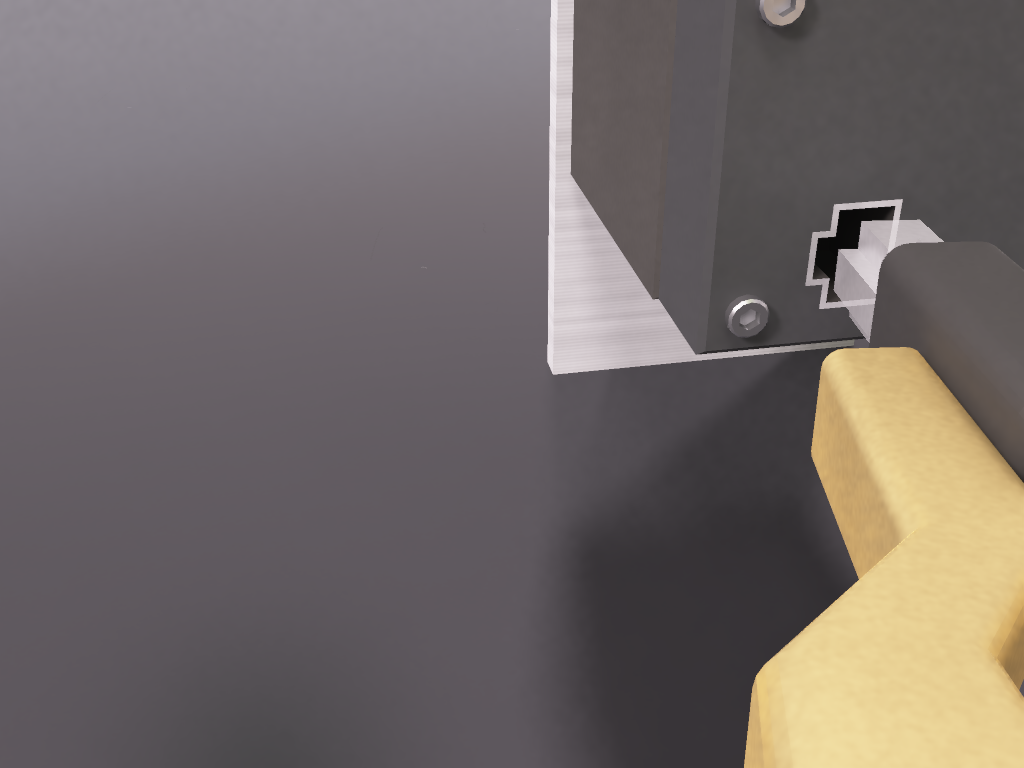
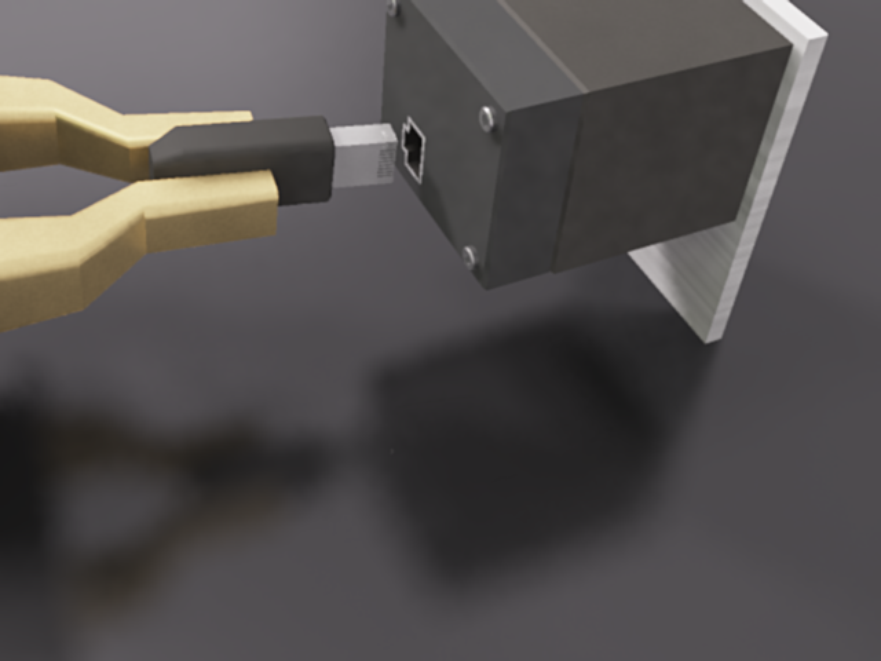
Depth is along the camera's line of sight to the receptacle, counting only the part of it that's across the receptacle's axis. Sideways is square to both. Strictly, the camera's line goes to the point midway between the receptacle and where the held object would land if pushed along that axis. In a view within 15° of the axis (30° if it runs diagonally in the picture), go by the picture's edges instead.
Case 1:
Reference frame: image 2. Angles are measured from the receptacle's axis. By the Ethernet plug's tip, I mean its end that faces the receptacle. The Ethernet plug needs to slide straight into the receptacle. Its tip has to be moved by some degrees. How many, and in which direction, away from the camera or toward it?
4 degrees, away from the camera.
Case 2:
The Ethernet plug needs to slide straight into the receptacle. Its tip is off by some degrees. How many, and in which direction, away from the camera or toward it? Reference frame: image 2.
4 degrees, toward the camera.
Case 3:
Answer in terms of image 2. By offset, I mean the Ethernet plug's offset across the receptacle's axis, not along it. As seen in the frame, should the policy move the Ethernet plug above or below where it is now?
Below
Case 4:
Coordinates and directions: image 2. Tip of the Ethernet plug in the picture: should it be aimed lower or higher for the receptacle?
higher
